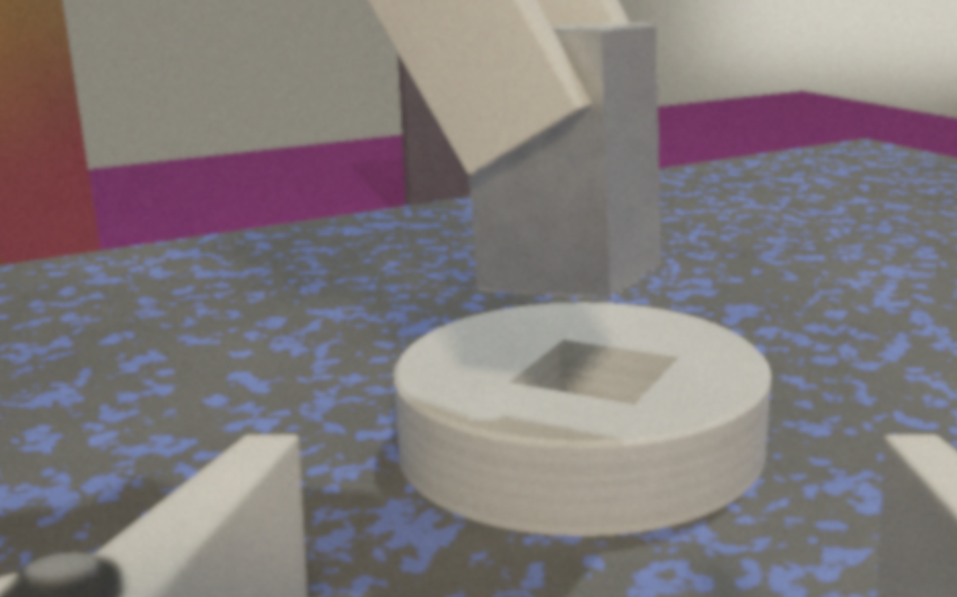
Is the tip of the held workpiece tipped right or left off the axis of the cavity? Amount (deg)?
right, 2°

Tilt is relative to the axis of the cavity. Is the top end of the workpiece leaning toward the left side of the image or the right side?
Left side

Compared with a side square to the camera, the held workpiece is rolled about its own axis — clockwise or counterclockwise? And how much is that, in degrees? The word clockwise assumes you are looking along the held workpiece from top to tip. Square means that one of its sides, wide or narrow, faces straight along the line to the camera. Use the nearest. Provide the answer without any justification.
clockwise, 24°

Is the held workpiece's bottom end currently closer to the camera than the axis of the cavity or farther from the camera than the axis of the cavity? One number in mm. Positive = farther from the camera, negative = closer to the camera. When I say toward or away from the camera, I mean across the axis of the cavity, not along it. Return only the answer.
-29

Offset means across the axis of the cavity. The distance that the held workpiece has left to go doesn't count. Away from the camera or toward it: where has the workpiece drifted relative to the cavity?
Toward it

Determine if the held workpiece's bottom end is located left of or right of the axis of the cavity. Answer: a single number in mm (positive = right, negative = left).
-5

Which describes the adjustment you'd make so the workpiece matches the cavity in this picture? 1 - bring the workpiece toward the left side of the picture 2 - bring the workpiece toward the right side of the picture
2

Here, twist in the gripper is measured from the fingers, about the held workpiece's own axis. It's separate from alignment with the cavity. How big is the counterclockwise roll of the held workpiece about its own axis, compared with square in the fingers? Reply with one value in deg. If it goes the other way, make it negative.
0

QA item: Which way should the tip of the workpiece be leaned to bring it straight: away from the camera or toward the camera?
The tip should be leaned 4° away from the camera.
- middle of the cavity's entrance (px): (596, 369)
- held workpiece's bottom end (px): (571, 278)
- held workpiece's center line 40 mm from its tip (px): (561, 47)
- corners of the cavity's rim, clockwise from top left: (507, 382), (563, 339), (679, 357), (634, 404)
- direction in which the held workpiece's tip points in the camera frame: [0.04, 0.96, 0.28]
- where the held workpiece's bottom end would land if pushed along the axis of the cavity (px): (572, 428)
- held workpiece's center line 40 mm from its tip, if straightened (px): (571, 48)
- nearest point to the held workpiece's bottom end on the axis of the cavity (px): (597, 234)
